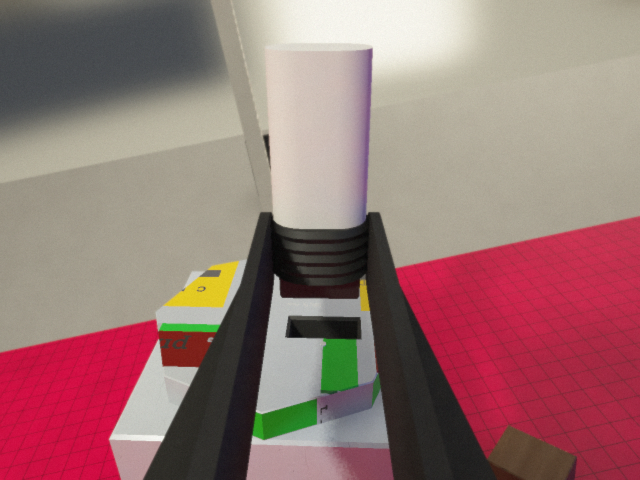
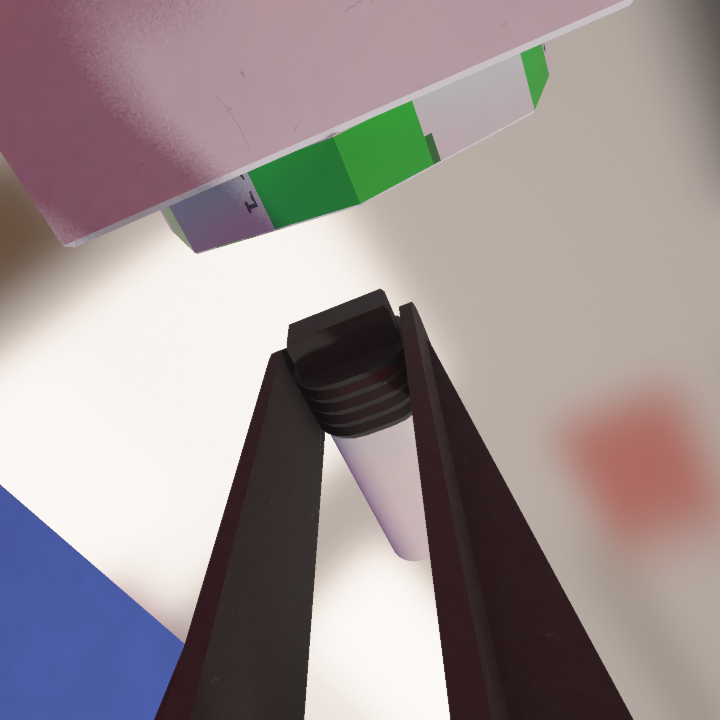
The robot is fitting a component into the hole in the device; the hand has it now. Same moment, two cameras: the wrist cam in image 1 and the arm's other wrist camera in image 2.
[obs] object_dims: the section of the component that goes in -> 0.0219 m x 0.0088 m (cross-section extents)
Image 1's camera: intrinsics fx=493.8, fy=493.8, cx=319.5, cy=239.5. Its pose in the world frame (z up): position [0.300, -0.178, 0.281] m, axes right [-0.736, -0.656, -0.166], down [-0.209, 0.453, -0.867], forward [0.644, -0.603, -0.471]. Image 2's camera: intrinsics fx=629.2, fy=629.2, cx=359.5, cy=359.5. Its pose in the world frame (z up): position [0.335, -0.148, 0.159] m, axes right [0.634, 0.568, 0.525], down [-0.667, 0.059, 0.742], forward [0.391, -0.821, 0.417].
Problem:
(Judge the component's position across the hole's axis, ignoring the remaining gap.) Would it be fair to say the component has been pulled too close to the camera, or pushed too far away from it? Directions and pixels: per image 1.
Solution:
pulled

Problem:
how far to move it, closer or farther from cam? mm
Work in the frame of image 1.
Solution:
farther, 13.7 mm

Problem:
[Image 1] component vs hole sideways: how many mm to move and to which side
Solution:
1.2 mm, right

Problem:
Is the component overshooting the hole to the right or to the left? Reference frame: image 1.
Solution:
left

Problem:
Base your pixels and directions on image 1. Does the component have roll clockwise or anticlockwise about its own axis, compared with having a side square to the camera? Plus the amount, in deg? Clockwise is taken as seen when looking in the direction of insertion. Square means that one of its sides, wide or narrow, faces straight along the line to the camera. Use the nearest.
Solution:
Clockwise, 2°

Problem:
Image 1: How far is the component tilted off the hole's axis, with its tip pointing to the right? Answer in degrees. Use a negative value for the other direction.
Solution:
0

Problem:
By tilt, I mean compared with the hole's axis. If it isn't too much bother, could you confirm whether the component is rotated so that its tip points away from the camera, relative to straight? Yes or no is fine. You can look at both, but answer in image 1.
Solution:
No

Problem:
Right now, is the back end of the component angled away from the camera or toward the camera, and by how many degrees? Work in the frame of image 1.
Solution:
Away from the camera, 2 degrees
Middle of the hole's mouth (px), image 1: [323, 327]
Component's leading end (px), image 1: [320, 290]
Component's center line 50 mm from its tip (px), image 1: [319, 113]
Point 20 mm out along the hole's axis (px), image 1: [324, 276]
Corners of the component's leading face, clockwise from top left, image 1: [285, 282], [356, 283], [357, 299], [282, 298]
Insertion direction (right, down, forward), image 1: [0.00, 0.88, 0.48]
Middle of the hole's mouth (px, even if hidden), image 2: [284, 189]
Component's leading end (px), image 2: [334, 315]
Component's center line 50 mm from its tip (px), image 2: [417, 486]
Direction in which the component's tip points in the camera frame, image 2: [-0.38, -0.79, -0.48]
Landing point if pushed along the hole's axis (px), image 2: [282, 205]
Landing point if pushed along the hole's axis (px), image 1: [320, 355]

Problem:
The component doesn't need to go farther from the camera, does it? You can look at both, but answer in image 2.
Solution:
Yes, it does.

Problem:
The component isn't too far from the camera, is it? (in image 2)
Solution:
No, it isn't.
